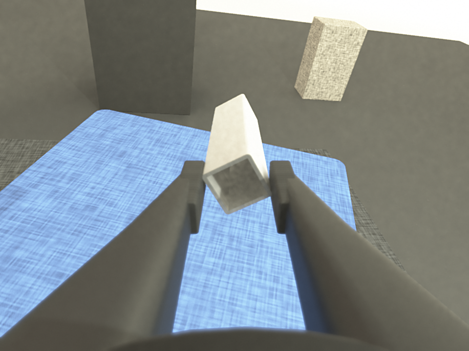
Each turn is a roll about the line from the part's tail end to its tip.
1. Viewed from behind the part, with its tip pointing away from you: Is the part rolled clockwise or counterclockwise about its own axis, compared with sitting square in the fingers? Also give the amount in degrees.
Counterclockwise, 28°

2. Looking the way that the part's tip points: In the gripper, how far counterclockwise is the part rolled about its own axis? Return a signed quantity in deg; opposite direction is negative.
28
